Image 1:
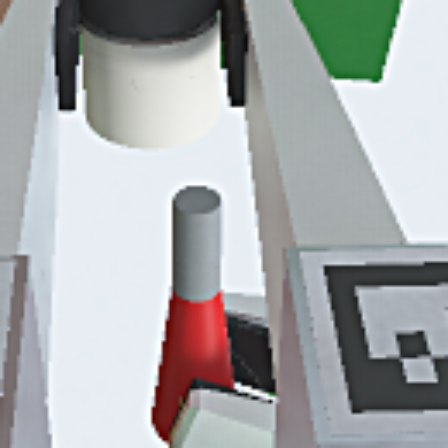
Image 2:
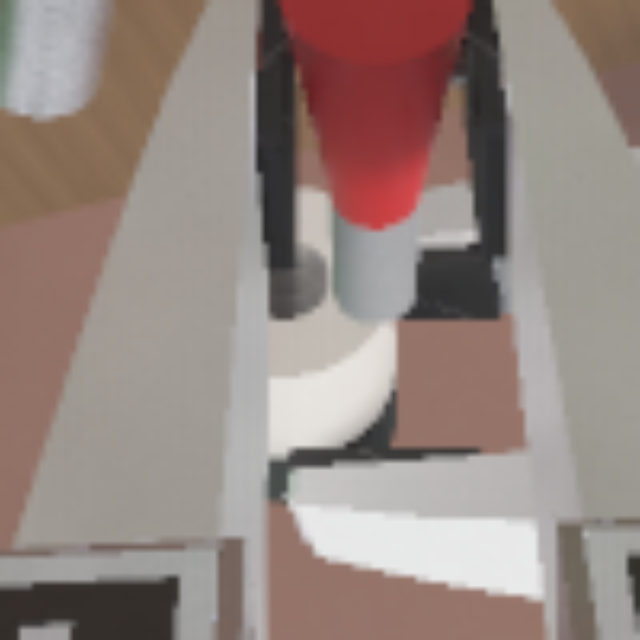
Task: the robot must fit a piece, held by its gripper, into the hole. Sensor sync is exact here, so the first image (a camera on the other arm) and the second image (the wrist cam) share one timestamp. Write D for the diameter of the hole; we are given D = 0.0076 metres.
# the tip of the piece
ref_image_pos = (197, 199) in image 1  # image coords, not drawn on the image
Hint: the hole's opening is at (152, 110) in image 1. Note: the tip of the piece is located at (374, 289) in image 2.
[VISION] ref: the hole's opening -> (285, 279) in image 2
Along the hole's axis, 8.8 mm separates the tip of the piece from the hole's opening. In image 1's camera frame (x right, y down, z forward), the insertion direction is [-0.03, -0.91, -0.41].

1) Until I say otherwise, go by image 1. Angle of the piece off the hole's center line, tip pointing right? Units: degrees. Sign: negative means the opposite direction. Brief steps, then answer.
Tip at (197, 199)
30 mm back along its center line: (195, 375)
If it were straight, that would be at (199, 371)
The difference has a component of 4.4 px left
At about 7.0 px/mm, that's 4.4 / 7.0 = 0.6 mm
Its back end leans asin(0.6 / 30) = 1° that way, so its tip points right
=> 1
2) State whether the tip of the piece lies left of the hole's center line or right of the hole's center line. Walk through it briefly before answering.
Tip at (197, 199), hole at (152, 110)
Gap along the axis ≈ 8.8 mm
Pushed straight in, it lands at (196, 143)
Its miss has a component of 43.2 px right
Scale that way ≈ 7.55 px/mm
Offset = 43.2 / 7.55 = 5.7 mm
=> right
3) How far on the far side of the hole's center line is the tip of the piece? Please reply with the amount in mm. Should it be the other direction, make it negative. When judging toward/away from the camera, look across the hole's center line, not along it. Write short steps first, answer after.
Image 1: tip at (197, 199), hole at (152, 110)
Image 2: tip at (374, 289), hole at (285, 279)
Let g be the gap along the axis, d the offset away from image 1's camera, and s the offset to the right in image 1
s ≈ 5.7 mm
In image 1 it looks 11.8 mm out along the axis: 0.85 g - 0.53 d + 0.01 s = 11.8
In image 2 it looks 6.9 mm across the axis (right is positive): -0.99 d - 0.17 s = 6.9
Solving: g = 8.9 mm, d = -7.9 mm
=> -7.9
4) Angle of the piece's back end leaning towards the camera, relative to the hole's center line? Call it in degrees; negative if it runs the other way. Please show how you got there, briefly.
Tip at (197, 199)
30 mm back along its center line: (195, 375)
If it were straight, that would be at (199, 371)
The difference has a component of 3.3 px towards the camera
At about 5.29 px/mm, that's 3.3 / 5.29 = 0.6 mm
Its back end leans asin(0.6 / 30) = 1° that way, so its tip points away from the camera
=> 1
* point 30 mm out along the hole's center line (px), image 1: (158, 285)
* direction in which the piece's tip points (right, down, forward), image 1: [-0.01, -0.92, -0.39]
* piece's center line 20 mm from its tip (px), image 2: (375, 144)
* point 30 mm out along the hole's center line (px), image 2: (263, 72)
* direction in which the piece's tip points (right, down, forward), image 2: [-0.01, 0.64, 0.77]
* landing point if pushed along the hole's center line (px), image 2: (376, 343)
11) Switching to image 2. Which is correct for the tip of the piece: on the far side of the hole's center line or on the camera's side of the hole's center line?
camera's side
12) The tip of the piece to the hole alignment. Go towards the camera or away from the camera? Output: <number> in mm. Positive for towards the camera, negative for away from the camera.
-6.7
